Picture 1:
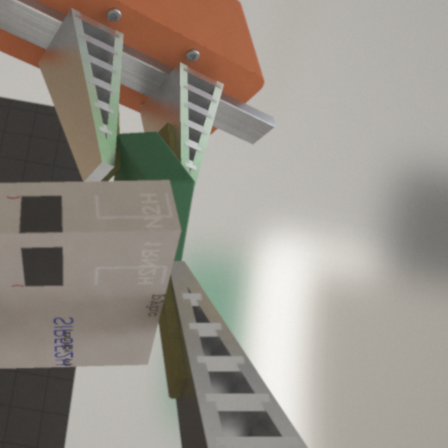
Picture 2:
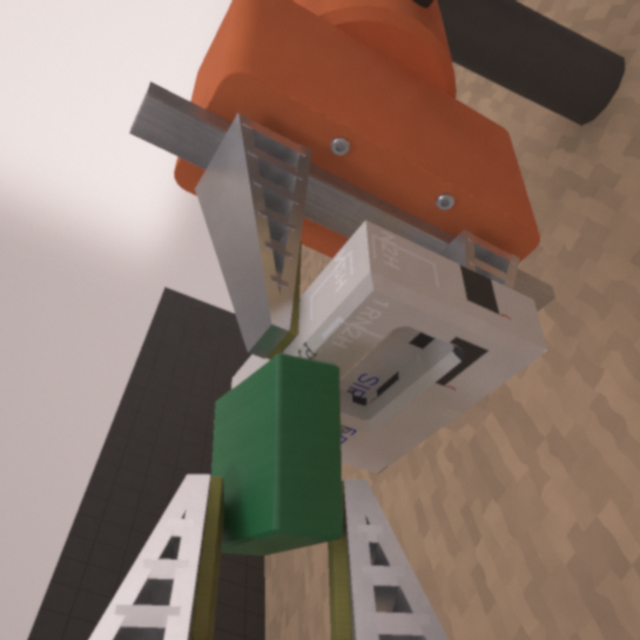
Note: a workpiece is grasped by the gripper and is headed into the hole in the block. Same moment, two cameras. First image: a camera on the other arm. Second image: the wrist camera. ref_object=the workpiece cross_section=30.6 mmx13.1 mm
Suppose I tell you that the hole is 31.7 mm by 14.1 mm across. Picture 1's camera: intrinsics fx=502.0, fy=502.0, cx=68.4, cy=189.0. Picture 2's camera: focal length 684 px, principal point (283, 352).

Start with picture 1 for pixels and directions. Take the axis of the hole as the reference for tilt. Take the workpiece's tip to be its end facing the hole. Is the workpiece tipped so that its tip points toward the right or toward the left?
Its tip points toward the right.
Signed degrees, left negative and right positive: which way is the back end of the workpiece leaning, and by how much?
-10°
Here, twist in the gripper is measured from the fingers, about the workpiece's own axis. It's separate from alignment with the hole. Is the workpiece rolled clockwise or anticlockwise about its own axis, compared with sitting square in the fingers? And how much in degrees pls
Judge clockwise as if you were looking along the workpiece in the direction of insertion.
Clockwise, 26°
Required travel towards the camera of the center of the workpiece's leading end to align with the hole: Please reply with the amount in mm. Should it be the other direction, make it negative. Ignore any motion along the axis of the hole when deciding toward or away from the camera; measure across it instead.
7.3
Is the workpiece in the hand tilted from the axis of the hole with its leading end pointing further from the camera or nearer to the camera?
Nearer
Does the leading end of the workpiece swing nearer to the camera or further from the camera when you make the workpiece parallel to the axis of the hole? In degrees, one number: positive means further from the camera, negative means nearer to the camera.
13
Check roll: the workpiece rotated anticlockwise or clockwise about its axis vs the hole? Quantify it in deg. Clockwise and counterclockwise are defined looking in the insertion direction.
Anticlockwise, 2°
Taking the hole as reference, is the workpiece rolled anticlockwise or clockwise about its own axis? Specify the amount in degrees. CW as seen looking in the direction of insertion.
Anticlockwise, 2°
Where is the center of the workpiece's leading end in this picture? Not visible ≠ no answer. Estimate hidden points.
(165, 231)
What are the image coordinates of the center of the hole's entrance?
(74, 245)
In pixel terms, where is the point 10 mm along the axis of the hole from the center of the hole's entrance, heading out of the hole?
(73, 215)
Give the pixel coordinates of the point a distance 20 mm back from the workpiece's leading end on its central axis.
(143, 193)
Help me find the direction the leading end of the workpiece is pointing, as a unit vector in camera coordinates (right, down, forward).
[0.17, 0.51, -0.84]
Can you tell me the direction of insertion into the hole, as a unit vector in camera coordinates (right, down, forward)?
[0.03, 0.71, -0.70]
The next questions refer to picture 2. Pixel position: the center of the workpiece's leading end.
(273, 383)
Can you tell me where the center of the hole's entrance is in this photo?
(383, 384)
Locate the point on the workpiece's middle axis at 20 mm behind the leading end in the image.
(271, 484)
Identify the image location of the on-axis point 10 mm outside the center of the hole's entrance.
(386, 423)
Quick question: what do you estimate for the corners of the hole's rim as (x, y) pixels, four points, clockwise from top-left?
(316, 410), (401, 331), (458, 354), (368, 428)
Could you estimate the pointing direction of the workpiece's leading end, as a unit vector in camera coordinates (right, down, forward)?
[0.01, -0.92, 0.38]
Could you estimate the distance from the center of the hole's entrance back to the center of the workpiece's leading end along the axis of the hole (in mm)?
6.7 mm
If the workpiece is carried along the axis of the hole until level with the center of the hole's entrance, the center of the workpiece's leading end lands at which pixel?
(274, 356)
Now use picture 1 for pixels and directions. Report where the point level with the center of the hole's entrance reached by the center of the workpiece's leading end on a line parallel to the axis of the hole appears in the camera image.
(169, 251)
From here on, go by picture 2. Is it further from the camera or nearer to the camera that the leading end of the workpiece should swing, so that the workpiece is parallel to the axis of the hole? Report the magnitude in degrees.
Further, 16°
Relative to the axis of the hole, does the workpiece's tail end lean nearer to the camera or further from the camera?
Further
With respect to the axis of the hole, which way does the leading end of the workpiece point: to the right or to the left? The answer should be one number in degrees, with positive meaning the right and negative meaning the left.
1
